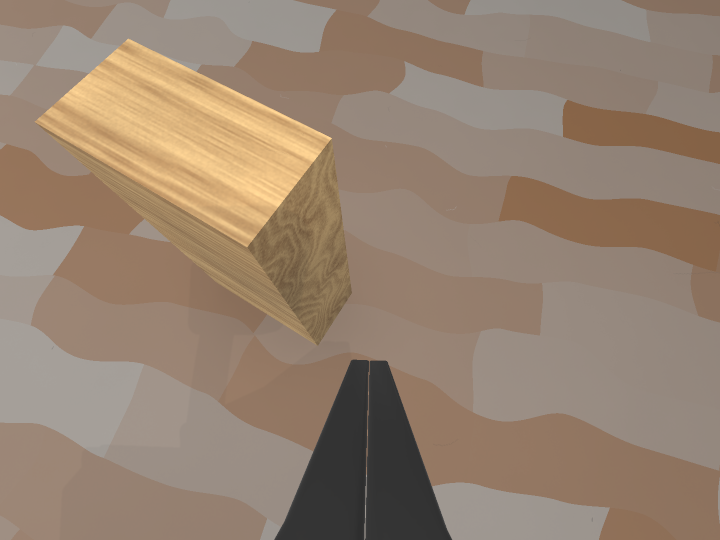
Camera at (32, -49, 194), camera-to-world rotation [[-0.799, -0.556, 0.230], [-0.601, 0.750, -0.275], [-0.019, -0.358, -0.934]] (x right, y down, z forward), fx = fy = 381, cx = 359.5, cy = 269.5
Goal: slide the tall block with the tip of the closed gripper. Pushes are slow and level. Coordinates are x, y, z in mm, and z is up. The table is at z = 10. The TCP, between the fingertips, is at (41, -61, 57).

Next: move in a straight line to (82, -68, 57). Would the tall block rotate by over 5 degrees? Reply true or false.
false

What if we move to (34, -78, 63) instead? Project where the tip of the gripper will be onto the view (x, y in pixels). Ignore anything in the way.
(415, 341)

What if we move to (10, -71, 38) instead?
(448, 403)
